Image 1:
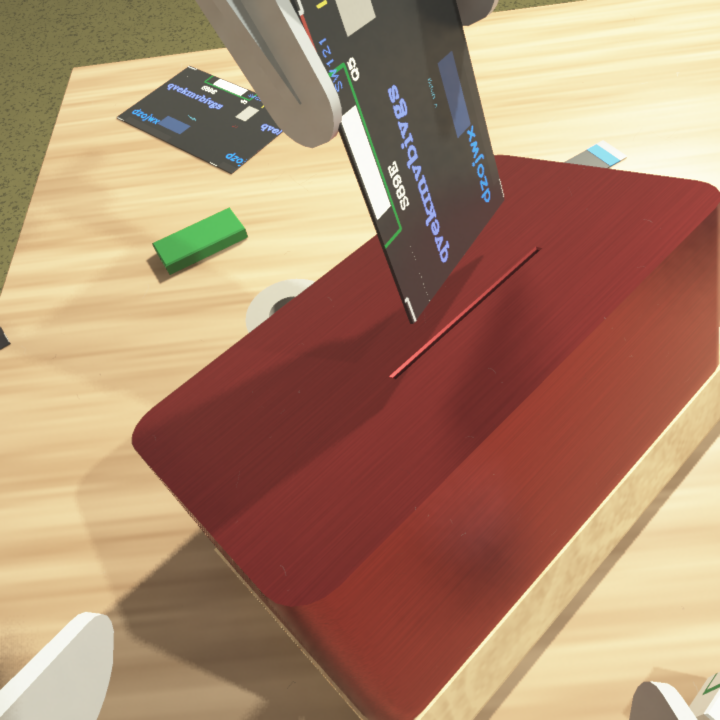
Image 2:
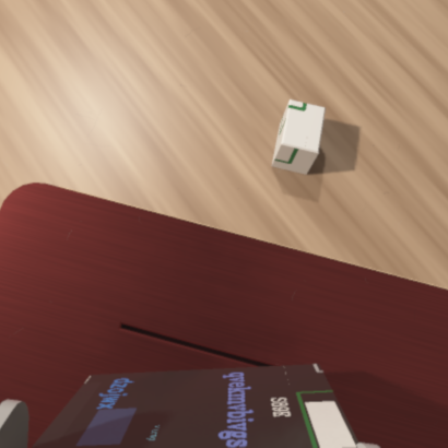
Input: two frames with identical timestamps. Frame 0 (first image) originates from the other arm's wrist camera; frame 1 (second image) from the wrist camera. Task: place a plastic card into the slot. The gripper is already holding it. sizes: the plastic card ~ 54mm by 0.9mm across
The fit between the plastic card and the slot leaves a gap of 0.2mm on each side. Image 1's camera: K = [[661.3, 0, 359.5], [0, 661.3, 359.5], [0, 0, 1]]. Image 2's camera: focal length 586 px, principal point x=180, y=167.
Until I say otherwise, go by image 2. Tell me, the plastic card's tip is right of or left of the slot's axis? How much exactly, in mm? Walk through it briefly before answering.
Leading end at x=203, y=371, slot at x=222, y=354
Gap along the axis ≈ 12.3 mm
Pushed straight in, it lands at x=203, y=359
Its miss has a component of 18.7 px left
Scale that way ≈ 3.89 px/mm
Offset = 18.7 / 3.89 = 4.8 mm
Answer: 4.8 mm left
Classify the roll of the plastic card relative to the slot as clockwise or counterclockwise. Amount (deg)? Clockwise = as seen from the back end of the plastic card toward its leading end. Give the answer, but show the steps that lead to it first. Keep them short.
Across its leading end, its midline runs from x=97, y=376 to x=312, y=365
Matched to the slot, that would run from x=100, y=341 to x=310, y=402
So it's rolled about 19° counterclockwise
Answer: 19° counterclockwise
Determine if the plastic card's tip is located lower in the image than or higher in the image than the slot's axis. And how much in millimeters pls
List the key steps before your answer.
Leading end at x=203, y=371, slot at x=222, y=354
Gap along the axis ≈ 12.3 mm
Pushed straight in, it lands at x=203, y=359
Its miss has a component of 5.6 px down in the image
Scale that way ≈ 4.0 px/mm
Offset = 5.6 / 4.0 = 1.4 mm
Answer: 1.4 mm lower
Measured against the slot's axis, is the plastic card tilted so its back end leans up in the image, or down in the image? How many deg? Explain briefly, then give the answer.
Leading end at x=203, y=371
30 mm back along its center line: x=194, y=418
If it were straight, that would be at x=202, y=409
The difference has a component of 8.7 px down in the image
At about 5.6 px/mm, that's 8.7 / 5.6 = 1.6 mm
Its back end leans asin(1.6 / 30) = 3° that way, so its leading end points up in the image
Answer: 3° down
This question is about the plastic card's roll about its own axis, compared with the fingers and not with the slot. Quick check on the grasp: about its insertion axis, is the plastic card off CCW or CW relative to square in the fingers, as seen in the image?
CCW
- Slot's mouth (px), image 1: x=469, y=308
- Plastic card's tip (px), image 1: x=462, y=256
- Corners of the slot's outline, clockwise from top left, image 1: x=395, y=373, x=533, y=250, x=537, y=251, x=398, y=374
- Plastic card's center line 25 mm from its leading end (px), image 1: x=433, y=160
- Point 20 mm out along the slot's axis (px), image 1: x=450, y=241
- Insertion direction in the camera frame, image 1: [0.33, 0.72, 0.61]
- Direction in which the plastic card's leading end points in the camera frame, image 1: [0.34, 0.76, 0.55]
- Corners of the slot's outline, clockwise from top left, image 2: x=125, y=324, x=322, y=379, x=320, y=384, x=124, y=329
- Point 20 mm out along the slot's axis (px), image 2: x=224, y=373
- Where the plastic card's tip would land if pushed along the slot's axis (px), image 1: x=473, y=296
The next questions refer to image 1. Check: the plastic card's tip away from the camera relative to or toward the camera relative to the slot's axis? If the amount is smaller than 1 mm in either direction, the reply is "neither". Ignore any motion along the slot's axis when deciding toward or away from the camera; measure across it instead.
Away
